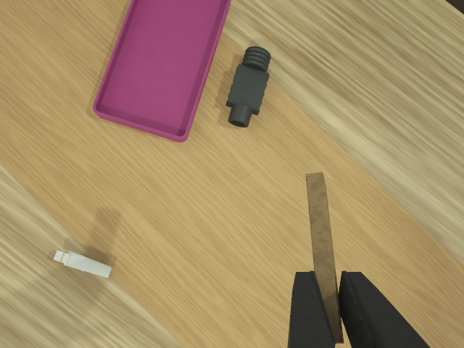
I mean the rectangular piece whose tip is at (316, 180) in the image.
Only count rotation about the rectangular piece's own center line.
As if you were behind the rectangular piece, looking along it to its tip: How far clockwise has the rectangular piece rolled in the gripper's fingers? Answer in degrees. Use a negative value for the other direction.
-18
